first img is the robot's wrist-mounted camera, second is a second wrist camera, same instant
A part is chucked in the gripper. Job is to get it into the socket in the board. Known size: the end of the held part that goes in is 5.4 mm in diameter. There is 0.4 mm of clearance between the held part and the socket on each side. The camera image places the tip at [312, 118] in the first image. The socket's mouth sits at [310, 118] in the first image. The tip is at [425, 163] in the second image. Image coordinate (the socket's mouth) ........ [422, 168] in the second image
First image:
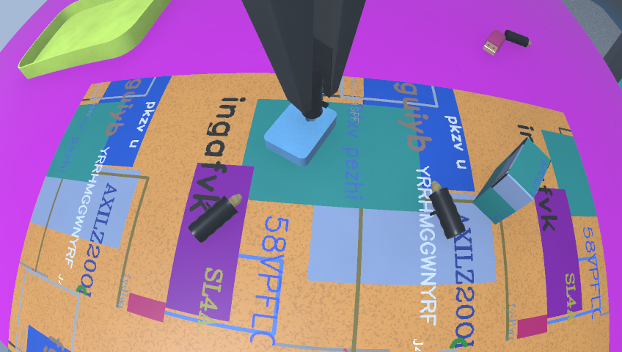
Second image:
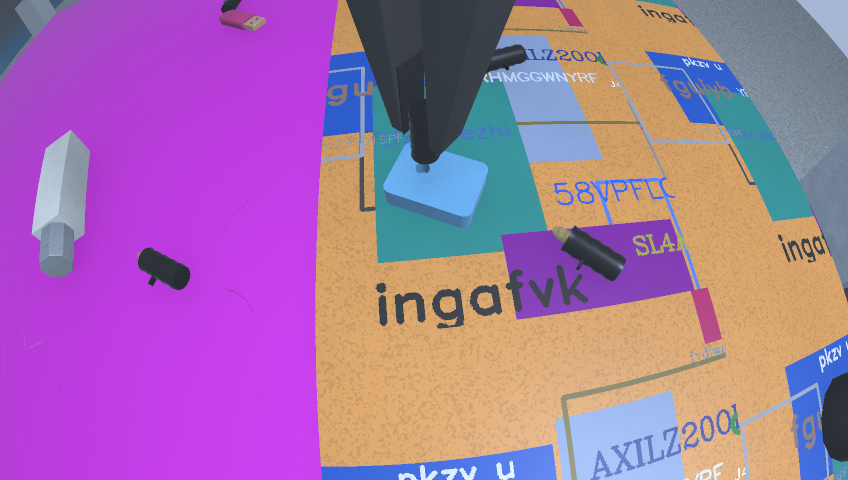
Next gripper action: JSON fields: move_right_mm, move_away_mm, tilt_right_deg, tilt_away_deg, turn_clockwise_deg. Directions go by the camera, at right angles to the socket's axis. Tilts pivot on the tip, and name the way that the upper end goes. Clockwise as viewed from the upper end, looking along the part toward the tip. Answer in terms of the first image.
{"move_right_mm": -0.9, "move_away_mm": 1.6, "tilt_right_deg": 0, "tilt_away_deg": 0, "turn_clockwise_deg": 0}
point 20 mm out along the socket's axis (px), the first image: [309, 94]
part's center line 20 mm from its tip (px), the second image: [424, 131]
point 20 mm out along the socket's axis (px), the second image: [421, 136]
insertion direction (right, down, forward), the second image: [0.02, 0.45, 0.89]
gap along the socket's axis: 1.8 mm
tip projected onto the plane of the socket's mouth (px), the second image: [425, 166]
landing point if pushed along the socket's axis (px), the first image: [312, 120]
